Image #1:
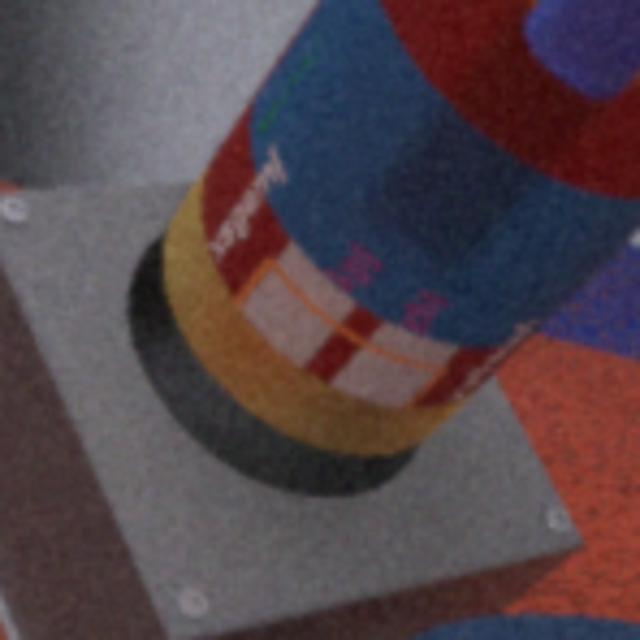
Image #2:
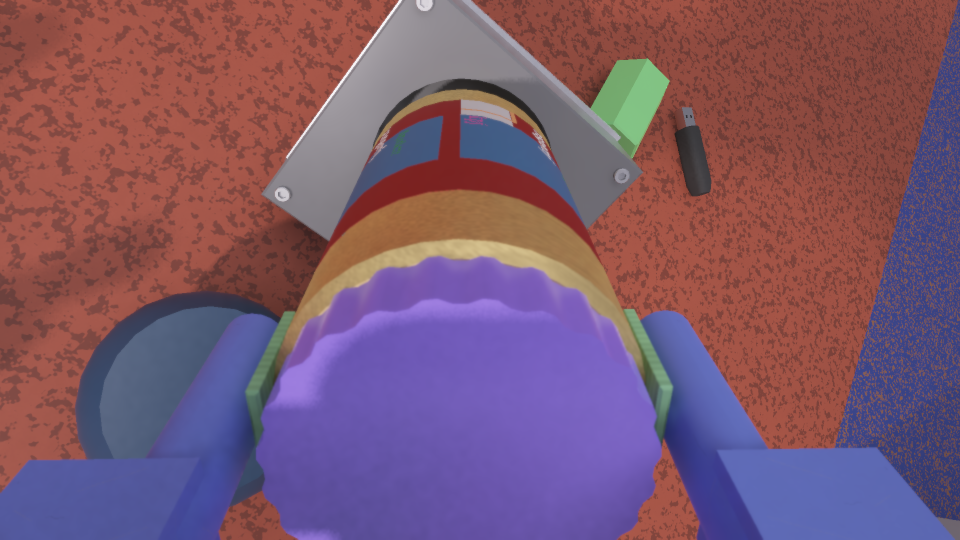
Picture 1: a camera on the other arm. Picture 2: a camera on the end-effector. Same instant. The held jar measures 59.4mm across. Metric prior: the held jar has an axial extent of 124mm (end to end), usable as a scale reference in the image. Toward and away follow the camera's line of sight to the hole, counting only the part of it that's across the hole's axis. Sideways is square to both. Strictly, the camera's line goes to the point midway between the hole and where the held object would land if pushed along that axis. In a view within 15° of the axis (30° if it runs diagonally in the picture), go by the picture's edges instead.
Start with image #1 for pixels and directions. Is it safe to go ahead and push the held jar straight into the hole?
Yes. It's lined up and straight, so slide it straight in.
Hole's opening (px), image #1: [283, 351]
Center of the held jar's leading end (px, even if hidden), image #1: [312, 315]
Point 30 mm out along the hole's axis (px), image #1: [366, 250]
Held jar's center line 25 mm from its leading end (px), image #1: [385, 228]
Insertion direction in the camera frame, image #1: [-0.46, 0.46, 0.76]
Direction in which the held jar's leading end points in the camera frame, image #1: [-0.46, 0.46, 0.76]
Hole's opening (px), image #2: [462, 172]
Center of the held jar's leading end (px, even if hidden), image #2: [462, 183]
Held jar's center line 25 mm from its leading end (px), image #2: [462, 212]
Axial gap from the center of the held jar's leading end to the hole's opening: 11.2 mm
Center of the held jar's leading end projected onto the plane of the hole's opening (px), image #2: [462, 172]
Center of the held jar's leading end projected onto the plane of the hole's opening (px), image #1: [283, 351]
